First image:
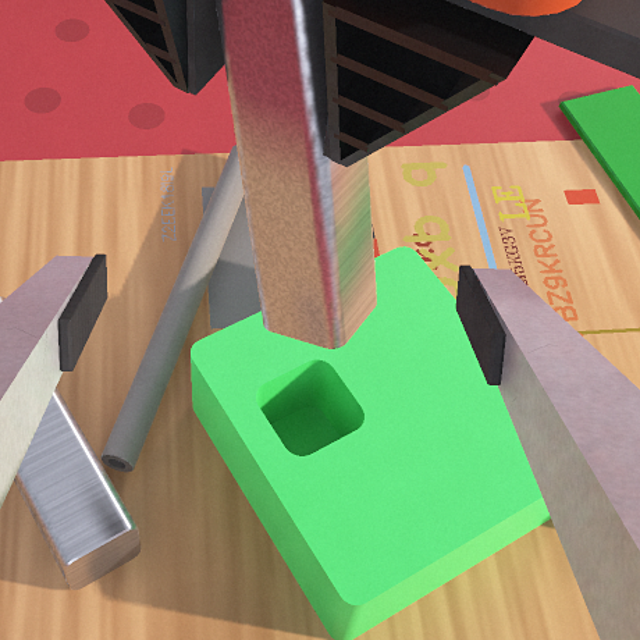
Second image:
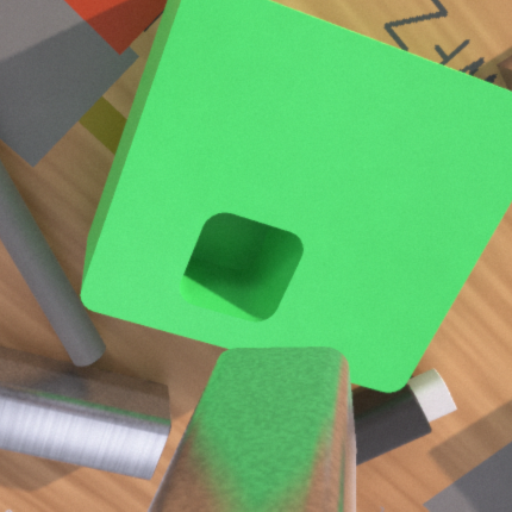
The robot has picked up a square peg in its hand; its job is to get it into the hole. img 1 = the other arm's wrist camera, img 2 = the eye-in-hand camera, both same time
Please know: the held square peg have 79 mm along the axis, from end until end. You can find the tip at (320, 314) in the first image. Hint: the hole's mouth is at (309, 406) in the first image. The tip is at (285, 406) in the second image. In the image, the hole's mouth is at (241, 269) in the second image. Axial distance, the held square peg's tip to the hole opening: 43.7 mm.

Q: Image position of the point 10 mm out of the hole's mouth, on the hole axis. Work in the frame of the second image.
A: (249, 291)
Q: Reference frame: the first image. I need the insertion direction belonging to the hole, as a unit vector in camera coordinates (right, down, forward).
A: [-0.04, 0.59, 0.81]
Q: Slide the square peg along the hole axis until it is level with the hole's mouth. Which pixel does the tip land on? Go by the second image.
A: (240, 275)
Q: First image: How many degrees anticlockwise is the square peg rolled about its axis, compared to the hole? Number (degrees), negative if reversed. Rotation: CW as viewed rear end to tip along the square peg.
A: +29
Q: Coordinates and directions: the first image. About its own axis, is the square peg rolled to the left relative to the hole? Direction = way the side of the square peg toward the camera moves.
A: No
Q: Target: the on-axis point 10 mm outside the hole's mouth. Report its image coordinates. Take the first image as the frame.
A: (313, 386)
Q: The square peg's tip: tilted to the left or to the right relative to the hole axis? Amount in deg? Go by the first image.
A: Right, 12 degrees
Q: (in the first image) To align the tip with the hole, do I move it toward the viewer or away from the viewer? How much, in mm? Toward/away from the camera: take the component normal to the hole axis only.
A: Away, 1 mm
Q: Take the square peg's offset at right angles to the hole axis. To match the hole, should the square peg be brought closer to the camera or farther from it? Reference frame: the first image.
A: Farther
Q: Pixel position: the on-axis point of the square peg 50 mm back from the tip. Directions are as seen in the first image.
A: (298, 104)
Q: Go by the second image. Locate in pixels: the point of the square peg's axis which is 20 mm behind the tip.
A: (269, 484)
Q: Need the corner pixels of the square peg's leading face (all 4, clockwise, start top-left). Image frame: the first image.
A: (304, 279), (380, 299), (338, 352), (260, 328)
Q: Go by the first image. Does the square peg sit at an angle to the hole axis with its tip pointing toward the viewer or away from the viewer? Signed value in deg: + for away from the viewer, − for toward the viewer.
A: -17
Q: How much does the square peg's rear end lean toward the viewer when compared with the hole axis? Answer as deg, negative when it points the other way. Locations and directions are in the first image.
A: -17
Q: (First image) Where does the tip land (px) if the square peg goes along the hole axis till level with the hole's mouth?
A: (305, 410)
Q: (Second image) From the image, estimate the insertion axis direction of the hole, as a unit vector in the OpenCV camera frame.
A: [-0.05, -0.39, 0.92]
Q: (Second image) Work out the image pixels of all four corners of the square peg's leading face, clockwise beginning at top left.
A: (217, 349), (344, 347), (354, 464), (231, 460)
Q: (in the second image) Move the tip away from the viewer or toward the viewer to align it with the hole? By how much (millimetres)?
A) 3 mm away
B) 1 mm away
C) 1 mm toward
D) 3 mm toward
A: C
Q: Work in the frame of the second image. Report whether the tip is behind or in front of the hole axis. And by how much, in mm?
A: Behind, 1 mm
